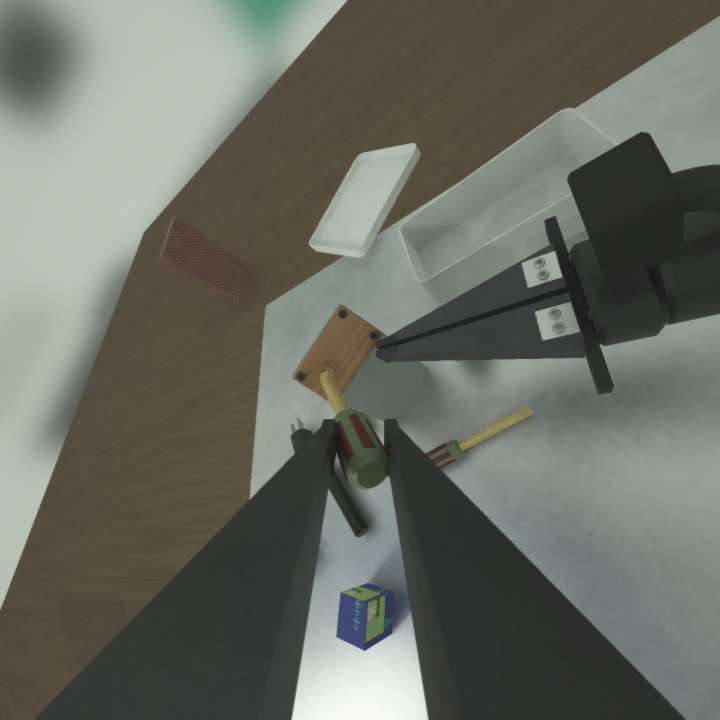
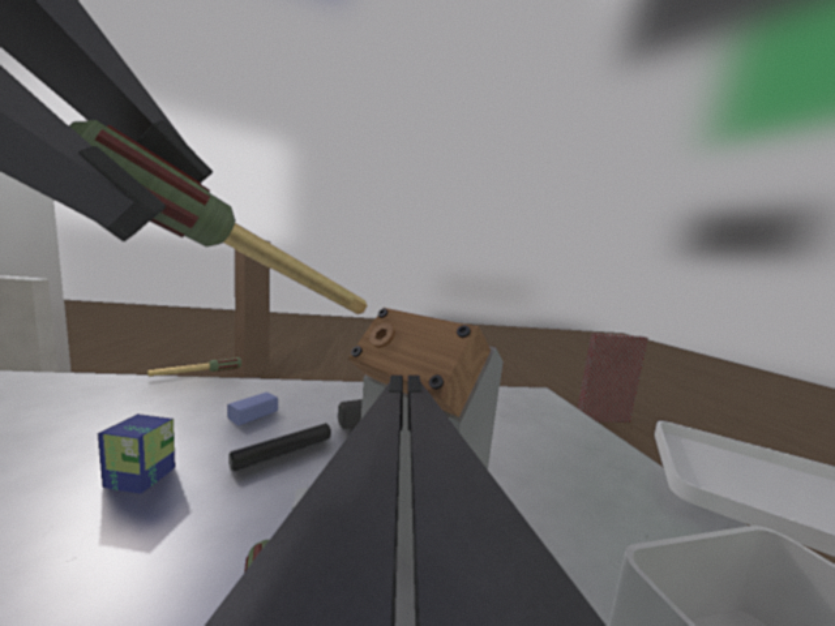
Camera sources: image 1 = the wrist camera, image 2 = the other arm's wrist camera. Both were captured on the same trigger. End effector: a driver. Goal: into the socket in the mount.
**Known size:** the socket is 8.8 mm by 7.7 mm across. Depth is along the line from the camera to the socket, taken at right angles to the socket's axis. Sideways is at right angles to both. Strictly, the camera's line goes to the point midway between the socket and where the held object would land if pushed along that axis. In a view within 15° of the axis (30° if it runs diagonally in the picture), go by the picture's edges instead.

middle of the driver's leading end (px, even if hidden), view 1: (325, 376)
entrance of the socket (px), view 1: (324, 375)
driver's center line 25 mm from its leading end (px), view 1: (331, 389)
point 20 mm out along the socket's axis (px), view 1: (323, 379)
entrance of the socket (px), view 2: (381, 334)
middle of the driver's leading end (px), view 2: (362, 307)
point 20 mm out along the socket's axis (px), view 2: (361, 312)
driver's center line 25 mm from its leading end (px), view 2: (323, 285)
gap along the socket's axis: 24.3 mm
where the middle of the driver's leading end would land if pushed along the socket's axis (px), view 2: (386, 334)
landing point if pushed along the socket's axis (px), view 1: (326, 371)

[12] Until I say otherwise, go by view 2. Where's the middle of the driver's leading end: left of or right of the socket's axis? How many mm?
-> 1.9 mm right

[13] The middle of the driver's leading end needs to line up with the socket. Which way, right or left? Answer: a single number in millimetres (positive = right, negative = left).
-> -1.9

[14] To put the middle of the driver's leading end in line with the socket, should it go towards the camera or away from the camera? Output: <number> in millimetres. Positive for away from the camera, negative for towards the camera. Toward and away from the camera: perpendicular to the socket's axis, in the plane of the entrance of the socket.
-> 3.2

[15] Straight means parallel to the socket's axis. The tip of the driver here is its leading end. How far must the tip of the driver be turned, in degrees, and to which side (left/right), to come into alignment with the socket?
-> 15 degrees, left

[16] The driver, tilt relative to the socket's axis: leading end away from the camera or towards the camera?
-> away

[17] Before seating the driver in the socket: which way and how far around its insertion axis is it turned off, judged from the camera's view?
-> counterclockwise 22°

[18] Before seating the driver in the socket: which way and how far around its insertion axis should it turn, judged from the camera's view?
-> clockwise 22°
